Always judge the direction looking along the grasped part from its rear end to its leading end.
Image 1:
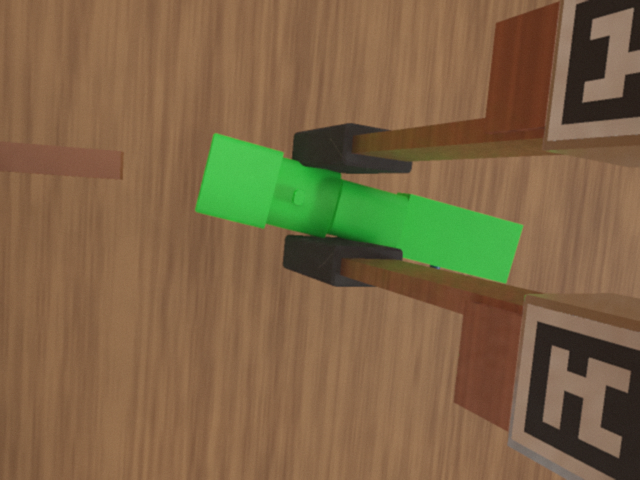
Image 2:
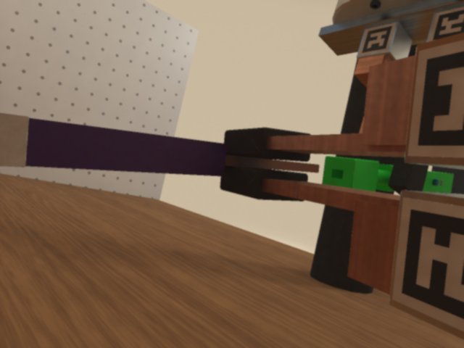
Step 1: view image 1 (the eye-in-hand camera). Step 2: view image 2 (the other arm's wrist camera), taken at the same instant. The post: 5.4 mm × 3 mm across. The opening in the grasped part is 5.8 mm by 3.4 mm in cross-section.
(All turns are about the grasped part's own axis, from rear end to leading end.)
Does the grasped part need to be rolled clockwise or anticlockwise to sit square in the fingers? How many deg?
2° clockwise
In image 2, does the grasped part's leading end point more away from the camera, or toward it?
Toward
